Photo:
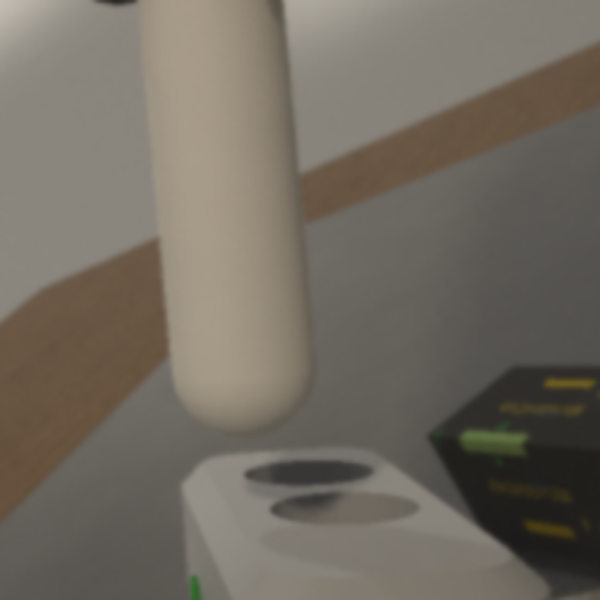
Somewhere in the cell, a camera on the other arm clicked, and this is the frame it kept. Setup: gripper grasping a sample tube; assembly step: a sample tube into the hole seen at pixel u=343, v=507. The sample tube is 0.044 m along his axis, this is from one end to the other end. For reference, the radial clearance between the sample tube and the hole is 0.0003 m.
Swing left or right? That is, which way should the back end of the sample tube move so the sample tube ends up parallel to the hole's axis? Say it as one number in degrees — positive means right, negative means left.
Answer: 1
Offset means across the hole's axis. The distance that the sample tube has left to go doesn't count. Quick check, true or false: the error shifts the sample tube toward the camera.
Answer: True
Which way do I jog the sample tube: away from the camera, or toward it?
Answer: away
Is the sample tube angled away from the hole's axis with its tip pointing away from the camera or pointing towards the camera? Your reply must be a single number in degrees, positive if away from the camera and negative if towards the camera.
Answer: 1
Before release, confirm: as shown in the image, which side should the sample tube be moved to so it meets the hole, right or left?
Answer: Right
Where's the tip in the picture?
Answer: (250, 437)
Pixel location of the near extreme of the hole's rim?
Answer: (347, 525)
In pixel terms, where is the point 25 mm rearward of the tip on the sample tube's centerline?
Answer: (216, 70)
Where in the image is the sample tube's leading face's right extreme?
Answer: (264, 436)
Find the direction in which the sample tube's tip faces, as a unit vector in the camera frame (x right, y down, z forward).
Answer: [0.10, 0.99, 0.04]
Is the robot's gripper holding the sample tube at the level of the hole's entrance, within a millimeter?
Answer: no
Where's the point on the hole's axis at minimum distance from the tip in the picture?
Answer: (337, 423)
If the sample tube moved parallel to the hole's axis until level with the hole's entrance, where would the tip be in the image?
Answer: (256, 524)
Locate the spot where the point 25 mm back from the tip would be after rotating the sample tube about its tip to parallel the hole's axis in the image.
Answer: (224, 69)
